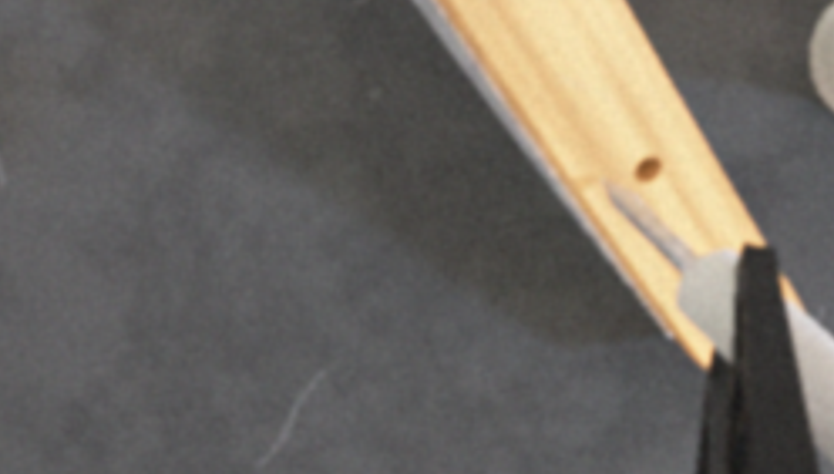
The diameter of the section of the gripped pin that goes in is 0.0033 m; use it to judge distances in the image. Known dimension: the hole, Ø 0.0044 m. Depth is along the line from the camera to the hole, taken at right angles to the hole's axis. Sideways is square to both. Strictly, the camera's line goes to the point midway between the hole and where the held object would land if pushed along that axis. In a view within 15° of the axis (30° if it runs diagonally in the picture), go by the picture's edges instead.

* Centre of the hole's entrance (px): (648, 169)
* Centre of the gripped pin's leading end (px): (602, 179)
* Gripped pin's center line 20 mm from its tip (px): (688, 263)
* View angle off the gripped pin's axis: 49 degrees
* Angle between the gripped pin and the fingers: 39 degrees
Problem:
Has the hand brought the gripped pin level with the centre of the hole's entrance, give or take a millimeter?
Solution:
Yes
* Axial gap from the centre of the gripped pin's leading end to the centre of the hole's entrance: 1 mm
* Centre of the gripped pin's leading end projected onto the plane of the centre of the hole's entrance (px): (600, 177)
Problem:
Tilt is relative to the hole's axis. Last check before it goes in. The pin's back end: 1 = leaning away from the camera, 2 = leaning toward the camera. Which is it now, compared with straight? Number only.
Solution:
1
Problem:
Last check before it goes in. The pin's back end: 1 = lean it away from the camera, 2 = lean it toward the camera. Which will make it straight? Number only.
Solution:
2
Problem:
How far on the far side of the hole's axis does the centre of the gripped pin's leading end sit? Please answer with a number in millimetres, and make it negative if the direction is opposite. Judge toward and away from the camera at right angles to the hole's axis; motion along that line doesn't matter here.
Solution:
-5
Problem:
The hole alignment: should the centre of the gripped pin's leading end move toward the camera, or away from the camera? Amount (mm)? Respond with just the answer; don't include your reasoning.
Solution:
Away, 5 mm
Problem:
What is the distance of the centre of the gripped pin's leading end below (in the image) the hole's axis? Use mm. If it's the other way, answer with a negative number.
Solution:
5
